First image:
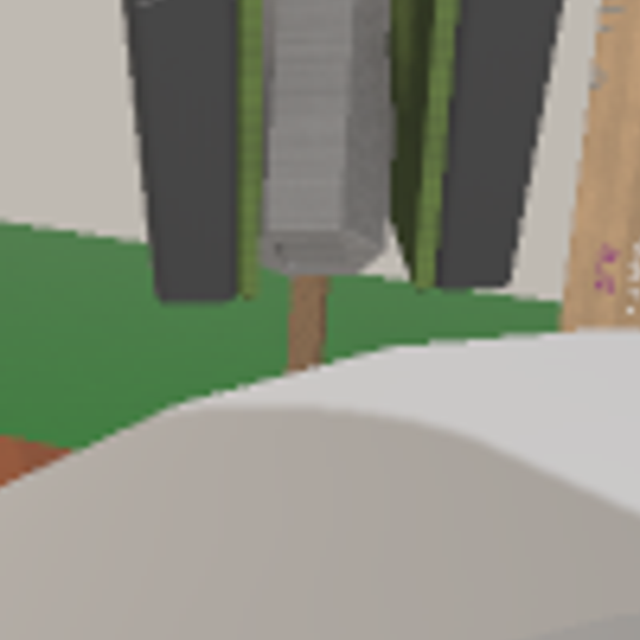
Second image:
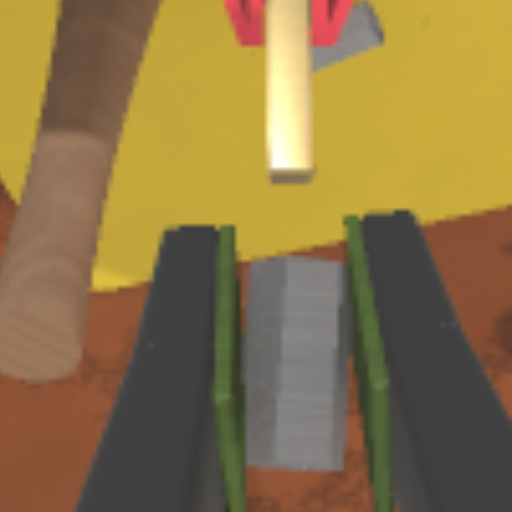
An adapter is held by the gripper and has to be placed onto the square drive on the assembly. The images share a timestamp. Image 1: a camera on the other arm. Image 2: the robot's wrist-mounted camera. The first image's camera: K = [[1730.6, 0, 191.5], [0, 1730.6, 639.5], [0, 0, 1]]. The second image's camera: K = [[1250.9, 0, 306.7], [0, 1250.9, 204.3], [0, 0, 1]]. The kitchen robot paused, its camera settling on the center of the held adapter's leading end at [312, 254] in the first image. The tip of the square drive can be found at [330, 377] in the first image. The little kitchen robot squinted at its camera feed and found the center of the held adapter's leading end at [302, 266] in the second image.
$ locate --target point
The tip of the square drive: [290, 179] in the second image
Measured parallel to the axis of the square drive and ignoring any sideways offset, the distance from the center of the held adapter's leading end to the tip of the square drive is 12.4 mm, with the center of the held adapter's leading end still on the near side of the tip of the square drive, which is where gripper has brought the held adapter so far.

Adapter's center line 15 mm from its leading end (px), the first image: [320, 110]
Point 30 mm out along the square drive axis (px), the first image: [320, 88]
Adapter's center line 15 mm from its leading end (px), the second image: [295, 377]
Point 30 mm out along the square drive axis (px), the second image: [294, 397]
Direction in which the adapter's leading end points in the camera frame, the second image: [0.07, -0.97, 0.25]
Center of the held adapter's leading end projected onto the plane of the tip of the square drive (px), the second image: [301, 178]
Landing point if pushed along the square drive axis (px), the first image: [316, 376]
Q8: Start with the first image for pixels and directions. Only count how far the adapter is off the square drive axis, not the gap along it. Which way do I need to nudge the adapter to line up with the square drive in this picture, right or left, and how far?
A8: Right, 1 mm
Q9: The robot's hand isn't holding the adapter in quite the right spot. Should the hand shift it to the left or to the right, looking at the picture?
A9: It should shift it to the right.
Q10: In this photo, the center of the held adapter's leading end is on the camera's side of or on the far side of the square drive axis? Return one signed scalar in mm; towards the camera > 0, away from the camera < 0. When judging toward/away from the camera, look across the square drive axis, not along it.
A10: 1
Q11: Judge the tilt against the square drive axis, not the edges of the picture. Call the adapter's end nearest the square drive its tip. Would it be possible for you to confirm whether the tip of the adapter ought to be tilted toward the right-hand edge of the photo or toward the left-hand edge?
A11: It ought to be tilted toward the right-hand edge.
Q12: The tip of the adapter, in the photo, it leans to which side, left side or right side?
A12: left
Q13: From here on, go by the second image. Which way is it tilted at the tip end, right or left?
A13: right
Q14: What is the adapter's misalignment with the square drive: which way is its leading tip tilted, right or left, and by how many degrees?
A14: Right, 5 degrees
